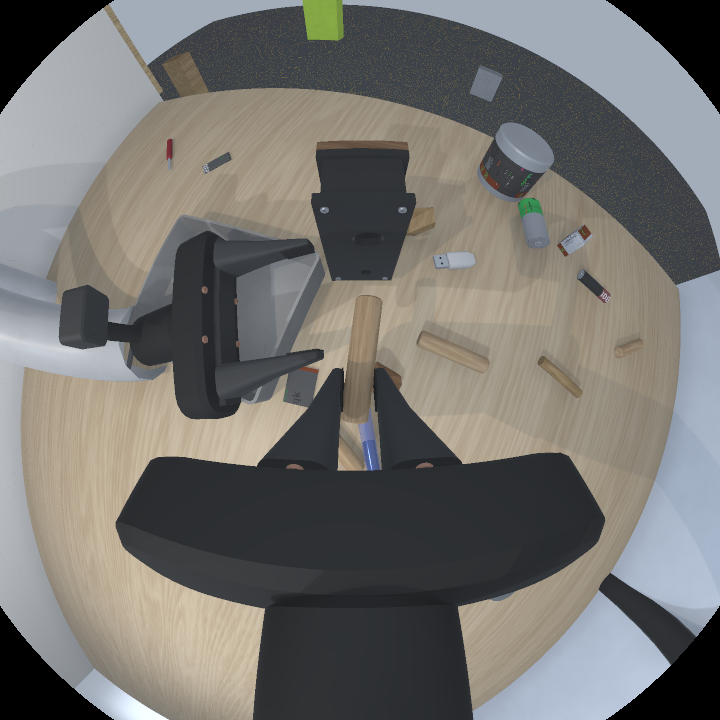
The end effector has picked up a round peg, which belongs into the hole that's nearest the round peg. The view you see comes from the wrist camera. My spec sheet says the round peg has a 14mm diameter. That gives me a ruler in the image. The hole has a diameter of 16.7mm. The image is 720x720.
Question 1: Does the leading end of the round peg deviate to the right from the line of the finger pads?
Yes
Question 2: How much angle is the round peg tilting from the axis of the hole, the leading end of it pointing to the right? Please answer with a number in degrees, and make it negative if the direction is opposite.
8
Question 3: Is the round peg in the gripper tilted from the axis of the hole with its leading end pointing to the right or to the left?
Right
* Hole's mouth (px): [368, 240]
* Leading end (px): [369, 298]
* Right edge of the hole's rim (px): [383, 240]
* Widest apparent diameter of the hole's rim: 30 px
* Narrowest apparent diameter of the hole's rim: 14 px
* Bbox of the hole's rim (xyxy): [353, 232, 383, 247]
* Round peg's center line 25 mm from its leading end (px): [363, 345]
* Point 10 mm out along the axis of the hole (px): [368, 255]
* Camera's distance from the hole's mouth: 15.6 cm
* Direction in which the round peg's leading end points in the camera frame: [0.13, -0.99, 0.07]
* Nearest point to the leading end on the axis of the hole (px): [369, 298]
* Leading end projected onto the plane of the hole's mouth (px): [368, 239]
